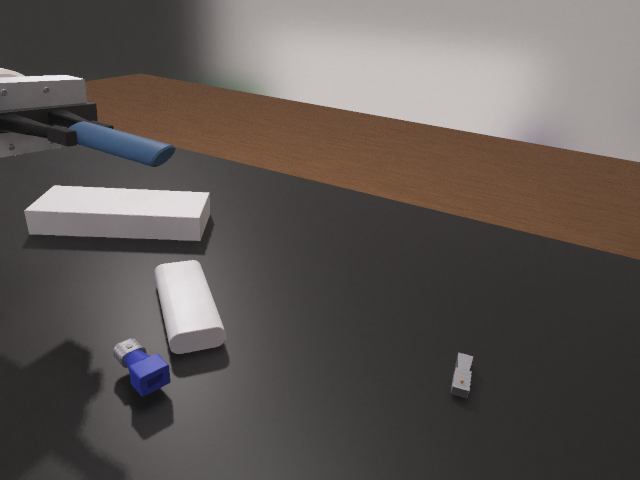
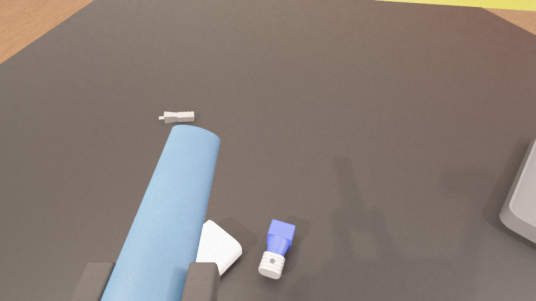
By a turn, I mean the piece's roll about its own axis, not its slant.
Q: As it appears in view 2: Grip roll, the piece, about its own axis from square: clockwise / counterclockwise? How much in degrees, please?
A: clockwise, 19.9 degrees
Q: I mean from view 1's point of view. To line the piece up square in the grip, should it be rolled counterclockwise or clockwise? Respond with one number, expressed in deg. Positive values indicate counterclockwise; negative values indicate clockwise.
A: -19.9
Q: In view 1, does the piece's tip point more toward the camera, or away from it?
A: toward
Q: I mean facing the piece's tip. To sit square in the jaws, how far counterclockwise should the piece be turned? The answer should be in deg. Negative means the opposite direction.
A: -19.9
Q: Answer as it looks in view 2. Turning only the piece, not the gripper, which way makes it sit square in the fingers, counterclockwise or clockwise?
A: counterclockwise
